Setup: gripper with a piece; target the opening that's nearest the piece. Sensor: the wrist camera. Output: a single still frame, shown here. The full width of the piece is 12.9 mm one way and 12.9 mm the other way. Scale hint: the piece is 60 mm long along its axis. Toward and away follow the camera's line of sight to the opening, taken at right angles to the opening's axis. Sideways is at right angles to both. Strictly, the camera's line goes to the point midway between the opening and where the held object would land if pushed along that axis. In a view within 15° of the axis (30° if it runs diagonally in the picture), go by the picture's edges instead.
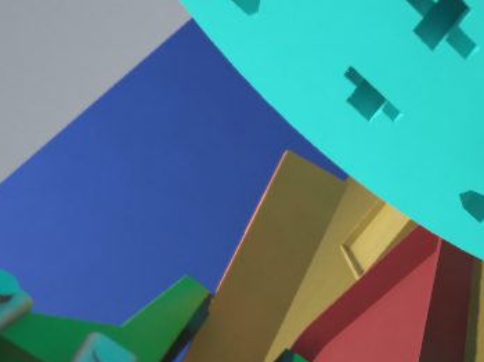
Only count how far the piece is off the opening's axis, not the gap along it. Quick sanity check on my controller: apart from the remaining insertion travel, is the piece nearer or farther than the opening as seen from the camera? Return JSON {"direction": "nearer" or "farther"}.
{"direction": "nearer"}
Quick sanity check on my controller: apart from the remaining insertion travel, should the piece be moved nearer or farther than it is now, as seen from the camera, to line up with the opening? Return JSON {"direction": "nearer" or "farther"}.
{"direction": "farther"}
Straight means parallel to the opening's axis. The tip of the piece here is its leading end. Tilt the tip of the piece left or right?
Right
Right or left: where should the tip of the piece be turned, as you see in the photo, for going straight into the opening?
right
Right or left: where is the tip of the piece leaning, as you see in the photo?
left
